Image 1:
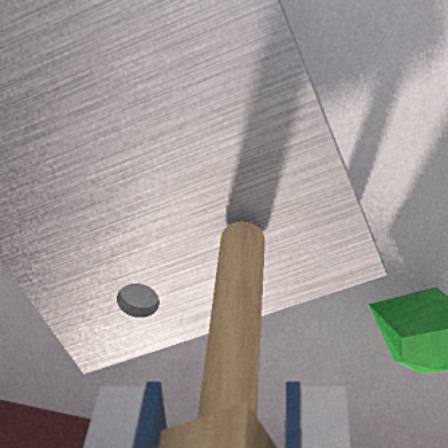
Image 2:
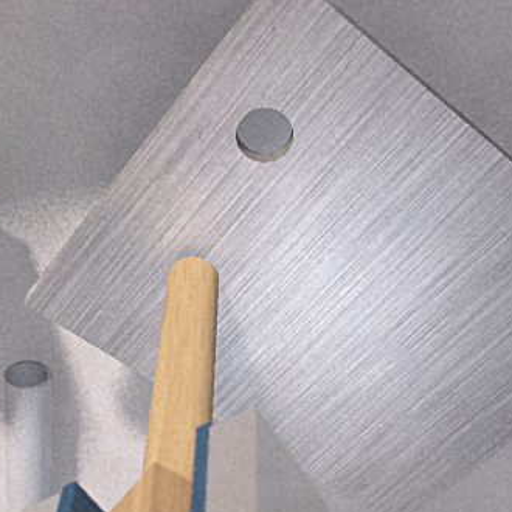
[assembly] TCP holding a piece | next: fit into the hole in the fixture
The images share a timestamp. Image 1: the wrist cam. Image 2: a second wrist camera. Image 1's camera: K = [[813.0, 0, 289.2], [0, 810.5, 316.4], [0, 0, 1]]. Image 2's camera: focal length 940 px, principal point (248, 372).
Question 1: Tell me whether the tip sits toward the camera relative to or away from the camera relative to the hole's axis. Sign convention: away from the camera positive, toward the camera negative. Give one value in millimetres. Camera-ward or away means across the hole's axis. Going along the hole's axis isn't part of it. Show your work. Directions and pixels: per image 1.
Image 1: tip at (242, 240), hole at (138, 300)
Image 2: tip at (193, 279), hole at (264, 135)
Let g be the gap along the axis, d the offset away from image 1's camera, and s the offset to the right in image 1
s ≈ 18.0 mm
In image 1 it looks -15.7 mm out along the axis: 0.6 g + 0.8 d - 0.07 s = -15.7
In image 2 it looks 22.2 mm out along the axis: 0.39 g - 0.89 d + 0.24 s = 22.2
Solving: g = 1.7 mm, d = -19.3 mm
=> -19.3
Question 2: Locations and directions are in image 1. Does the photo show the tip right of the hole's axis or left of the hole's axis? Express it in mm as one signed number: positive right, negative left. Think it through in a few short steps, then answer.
Tip at (242, 240), hole at (138, 300)
Gap along the axis ≈ 1.8 mm
Pushed straight in, it lands at (243, 235)
Its miss has a component of 92.6 px right
Scale that way ≈ 5.15 px/mm
Offset = 92.6 / 5.15 = 18.0 mm
=> 18.0
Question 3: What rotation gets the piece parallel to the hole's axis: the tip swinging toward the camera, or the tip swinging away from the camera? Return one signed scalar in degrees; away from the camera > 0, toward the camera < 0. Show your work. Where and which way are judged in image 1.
If it were straight, the piece would be seen about 31° from end-on
It's seen about 32° from end-on
Its rear end leans 32 - 31 = 1° away from the camera, so its tip points toward the camera
=> 1
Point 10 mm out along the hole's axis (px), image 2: (265, 164)
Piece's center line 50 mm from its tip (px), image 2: (174, 497)
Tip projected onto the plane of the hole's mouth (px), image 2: (193, 273)
